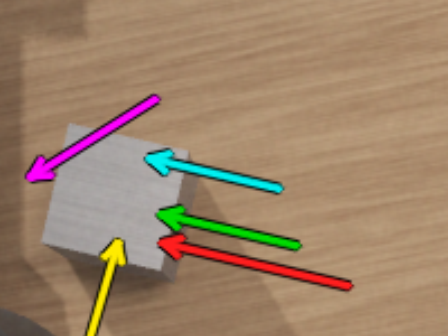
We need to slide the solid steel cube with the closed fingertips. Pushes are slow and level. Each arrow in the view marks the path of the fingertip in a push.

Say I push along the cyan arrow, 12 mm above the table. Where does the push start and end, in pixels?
From (278, 188) to (149, 158)

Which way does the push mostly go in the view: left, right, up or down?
left

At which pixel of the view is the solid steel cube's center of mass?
(124, 207)

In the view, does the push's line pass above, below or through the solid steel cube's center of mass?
Above it

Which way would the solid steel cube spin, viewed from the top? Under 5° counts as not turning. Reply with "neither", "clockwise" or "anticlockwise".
anticlockwise
